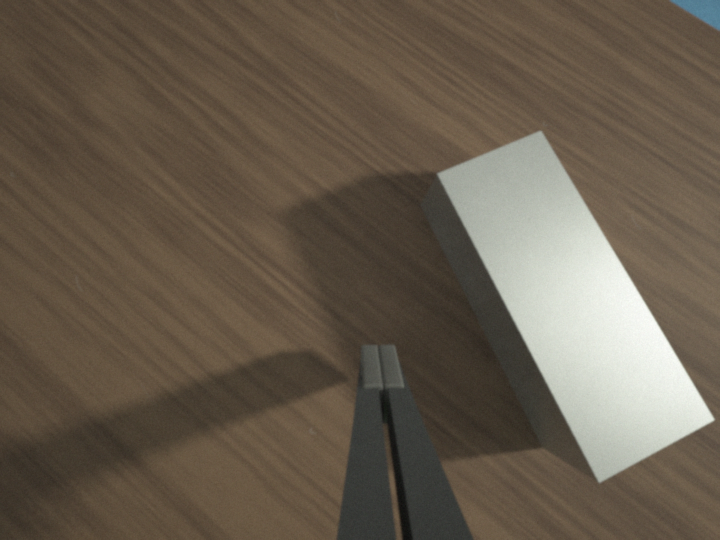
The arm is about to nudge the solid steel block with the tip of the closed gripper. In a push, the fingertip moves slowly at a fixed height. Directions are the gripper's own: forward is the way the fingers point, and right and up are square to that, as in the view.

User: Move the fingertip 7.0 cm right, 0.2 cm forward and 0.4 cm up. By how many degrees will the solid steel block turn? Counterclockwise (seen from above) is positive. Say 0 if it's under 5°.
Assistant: 20
